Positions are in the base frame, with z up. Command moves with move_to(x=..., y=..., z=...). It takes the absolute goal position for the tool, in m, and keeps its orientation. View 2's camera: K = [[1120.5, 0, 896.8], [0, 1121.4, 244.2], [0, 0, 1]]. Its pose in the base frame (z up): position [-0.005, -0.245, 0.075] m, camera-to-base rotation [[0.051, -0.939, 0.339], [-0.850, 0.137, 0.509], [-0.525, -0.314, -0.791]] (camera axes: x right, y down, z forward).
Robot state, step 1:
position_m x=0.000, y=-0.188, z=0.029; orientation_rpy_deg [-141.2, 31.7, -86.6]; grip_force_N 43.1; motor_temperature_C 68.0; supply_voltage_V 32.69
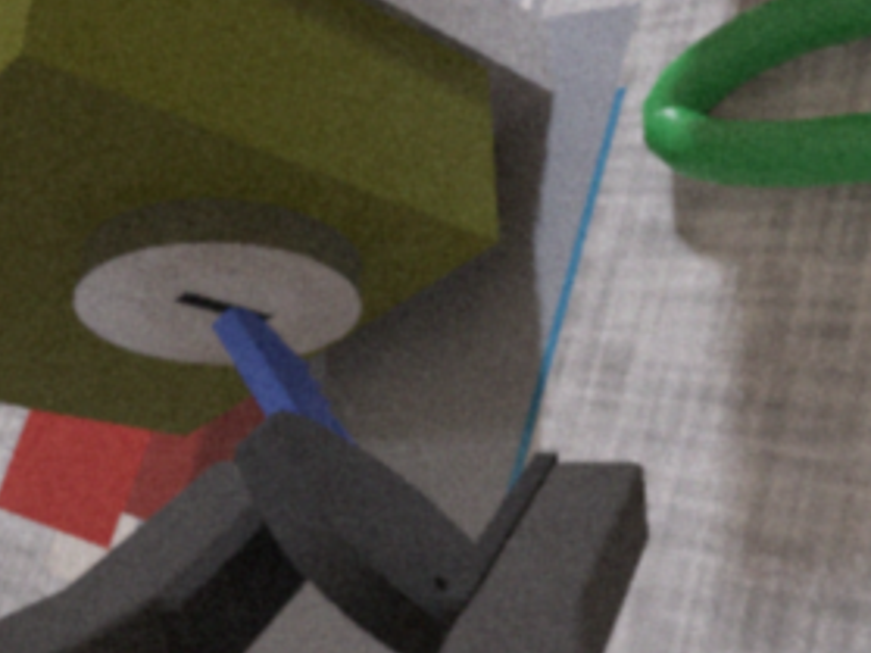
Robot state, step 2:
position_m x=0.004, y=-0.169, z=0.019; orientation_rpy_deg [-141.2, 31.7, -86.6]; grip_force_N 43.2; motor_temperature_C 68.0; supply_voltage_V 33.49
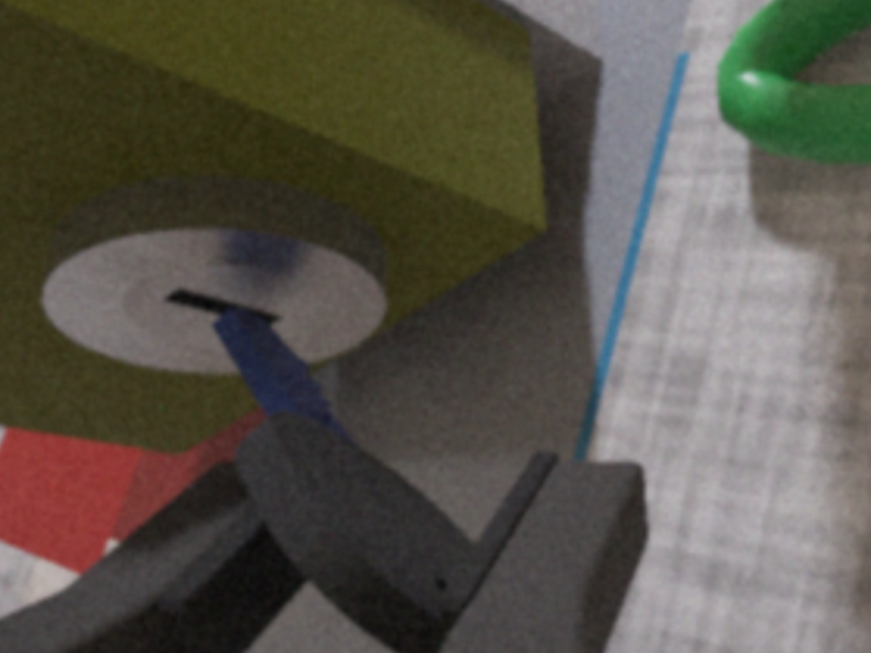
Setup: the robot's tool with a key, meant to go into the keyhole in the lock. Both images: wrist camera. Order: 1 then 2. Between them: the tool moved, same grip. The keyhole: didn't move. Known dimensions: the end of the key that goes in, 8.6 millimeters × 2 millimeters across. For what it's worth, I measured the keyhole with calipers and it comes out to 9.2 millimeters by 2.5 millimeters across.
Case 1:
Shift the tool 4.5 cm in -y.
move_to(x=0.004, y=-0.214, z=0.019)
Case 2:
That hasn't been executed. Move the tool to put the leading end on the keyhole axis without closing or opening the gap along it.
move_to(x=0.004, y=-0.168, z=0.021)
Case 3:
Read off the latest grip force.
43.2 N
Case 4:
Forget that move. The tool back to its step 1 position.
move_to(x=0.000, y=-0.188, z=0.029)
